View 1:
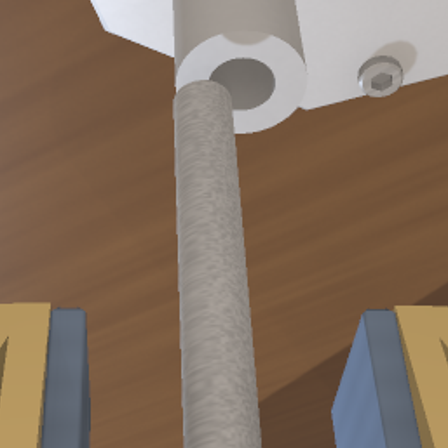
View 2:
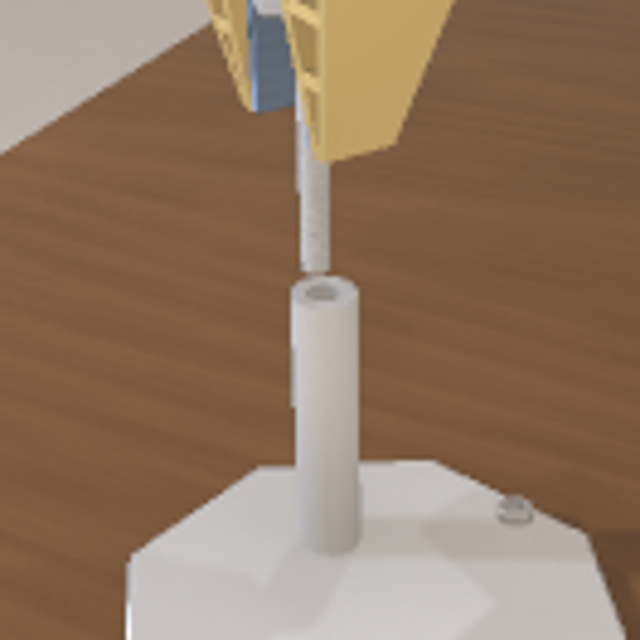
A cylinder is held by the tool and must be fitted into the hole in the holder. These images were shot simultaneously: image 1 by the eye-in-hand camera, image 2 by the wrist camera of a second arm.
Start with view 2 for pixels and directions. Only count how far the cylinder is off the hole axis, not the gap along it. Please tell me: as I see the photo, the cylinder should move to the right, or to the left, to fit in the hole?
To the right
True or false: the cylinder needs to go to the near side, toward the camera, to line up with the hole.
True
